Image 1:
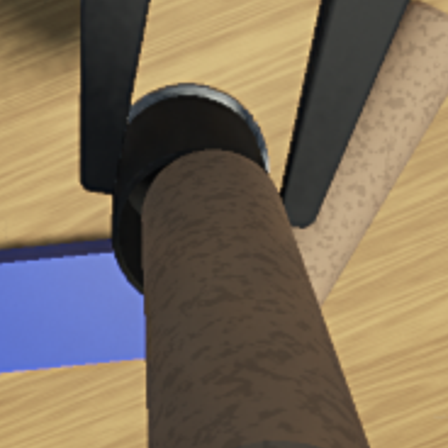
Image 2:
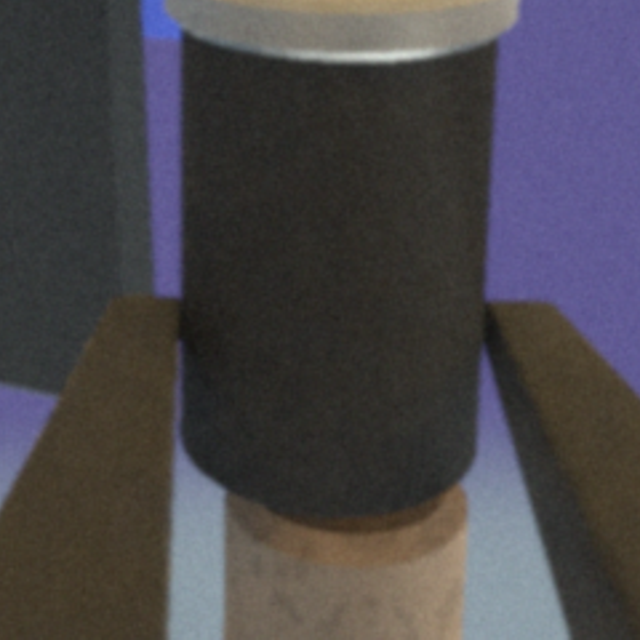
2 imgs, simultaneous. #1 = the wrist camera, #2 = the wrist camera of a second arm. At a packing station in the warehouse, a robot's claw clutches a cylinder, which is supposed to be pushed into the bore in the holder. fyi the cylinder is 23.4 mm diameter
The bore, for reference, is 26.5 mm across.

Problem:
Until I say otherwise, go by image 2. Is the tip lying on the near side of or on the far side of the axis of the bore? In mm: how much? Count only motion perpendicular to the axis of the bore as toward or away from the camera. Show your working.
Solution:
Image 2: tip at (346, 477), bore at (327, 436)
Image 1: tip at (211, 215), bore at (197, 233)
Let g be the gap along the axis, d the offset away from image 2's camera, and s the offset to the right in image 2
s ≈ 2.0 mm
In image 2 it looks 3.6 mm out along the axis: 0.87 g - 0.49 d = 3.6
In image 1 it looks -2.7 mm out along the axis: 0.31 g + 0.93 d + 0.22 s = -2.7
Solving: g = 1.9 mm, d = -4.0 mm
Answer: 4.0 mm to the near side
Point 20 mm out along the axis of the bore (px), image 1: (202, 272)
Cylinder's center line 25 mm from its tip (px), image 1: (220, 263)
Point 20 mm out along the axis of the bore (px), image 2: (322, 614)
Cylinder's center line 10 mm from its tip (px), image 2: (343, 568)
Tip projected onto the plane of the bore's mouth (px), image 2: (346, 459)
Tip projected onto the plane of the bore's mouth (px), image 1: (211, 211)
